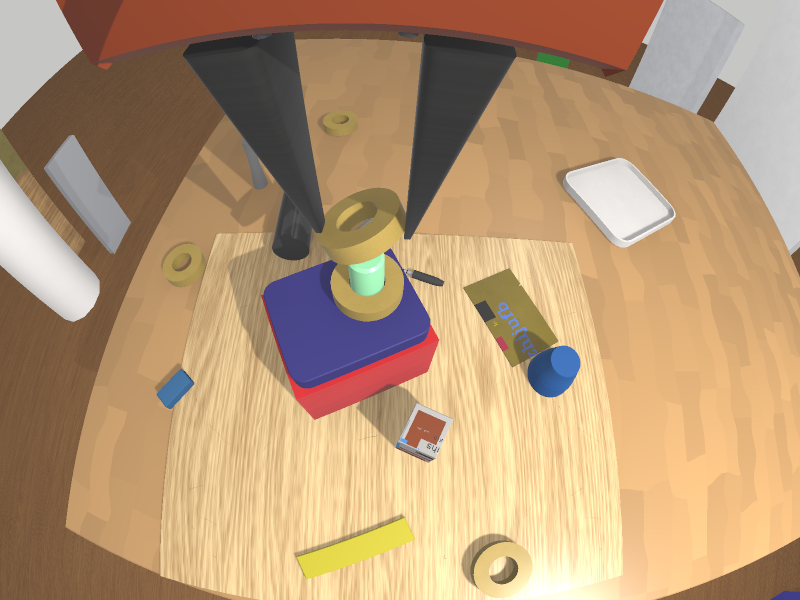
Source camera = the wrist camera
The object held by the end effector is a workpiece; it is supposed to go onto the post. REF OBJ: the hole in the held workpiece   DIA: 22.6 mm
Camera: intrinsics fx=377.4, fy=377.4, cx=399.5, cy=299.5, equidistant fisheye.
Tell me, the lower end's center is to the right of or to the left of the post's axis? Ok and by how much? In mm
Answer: 0.6 mm right
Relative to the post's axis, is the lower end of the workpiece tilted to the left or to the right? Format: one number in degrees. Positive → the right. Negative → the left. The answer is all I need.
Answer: 21.8
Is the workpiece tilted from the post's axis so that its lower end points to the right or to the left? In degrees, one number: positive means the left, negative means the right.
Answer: -21.8
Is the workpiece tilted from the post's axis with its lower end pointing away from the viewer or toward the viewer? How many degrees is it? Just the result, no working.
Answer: 14.0 degrees toward
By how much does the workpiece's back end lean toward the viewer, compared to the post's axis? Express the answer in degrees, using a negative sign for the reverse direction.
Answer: -14.0
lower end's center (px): [365, 232]
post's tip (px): [365, 255]
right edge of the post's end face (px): [381, 255]
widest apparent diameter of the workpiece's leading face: 88 px
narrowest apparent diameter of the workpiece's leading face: 49 px
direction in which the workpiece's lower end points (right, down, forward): [0.35, 0.61, 0.71]
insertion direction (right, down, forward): [-0.05, 0.48, 0.88]
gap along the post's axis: 21.0 mm
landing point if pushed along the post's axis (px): [366, 256]
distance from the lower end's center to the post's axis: 0.6 mm
